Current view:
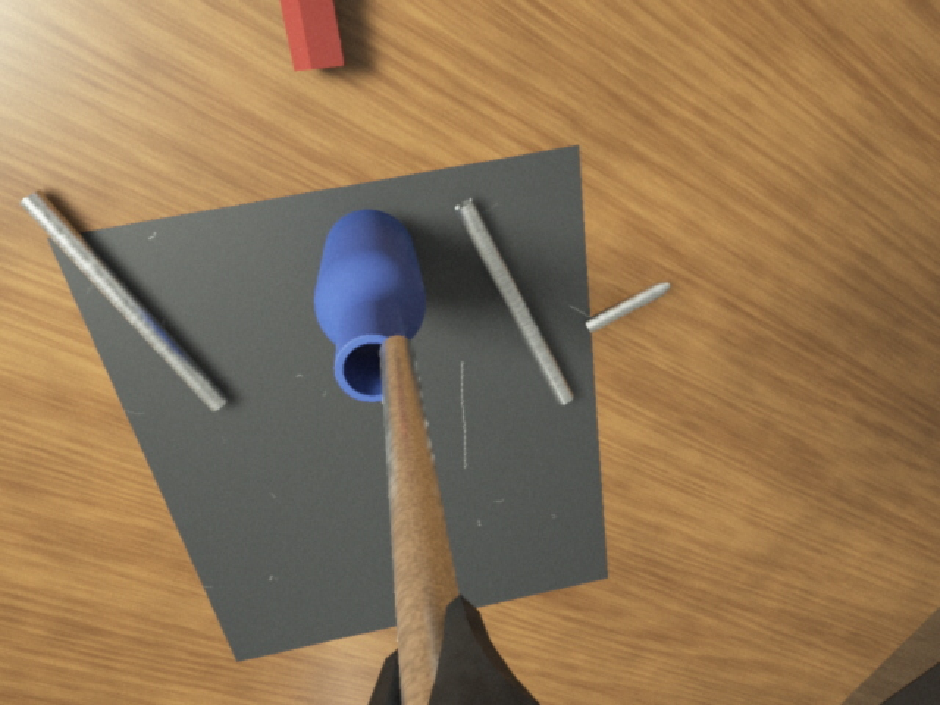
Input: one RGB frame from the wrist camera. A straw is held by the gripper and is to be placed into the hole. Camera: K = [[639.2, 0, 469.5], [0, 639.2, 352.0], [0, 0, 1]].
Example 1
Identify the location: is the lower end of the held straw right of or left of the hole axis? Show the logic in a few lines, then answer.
Leading end at (397, 351), hole at (372, 369)
Gap along the axis ≈ 5.4 mm
Pushed straight in, it lands at (396, 344)
Its miss has a component of 25.2 px right
Scale that way ≈ 3.22 px/mm
Offset = 25.2 / 3.22 = 7.8 mm
So: right
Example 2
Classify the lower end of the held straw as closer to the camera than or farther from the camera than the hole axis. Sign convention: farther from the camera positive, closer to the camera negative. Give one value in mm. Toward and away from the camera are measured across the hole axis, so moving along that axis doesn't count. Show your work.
Leading end at (397, 351), hole at (372, 369)
Gap along the axis ≈ 5.4 mm
Pushed straight in, it lands at (396, 344)
Its miss has a component of 23.6 px closer to the camera
Scale that way ≈ 2.89 px/mm
Offset = 23.6 / 2.89 = 8.2 mm
So: -8.2
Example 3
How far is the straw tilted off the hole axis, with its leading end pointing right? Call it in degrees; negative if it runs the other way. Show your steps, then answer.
Leading end at (397, 351)
50 mm back along its center line: (407, 439)
If it were straight, that would be at (406, 440)
The difference has a component of 1.0 px right
At about 4.31 px/mm, that's 1.0 / 4.31 = 0.2 mm
Its rear end leans asin(0.2 / 50) = 0° that way
So: 0
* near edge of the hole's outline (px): (370, 342)
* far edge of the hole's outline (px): (374, 395)
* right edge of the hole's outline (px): (402, 367)
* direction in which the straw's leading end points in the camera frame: [-0.15, -0.41, 0.90]
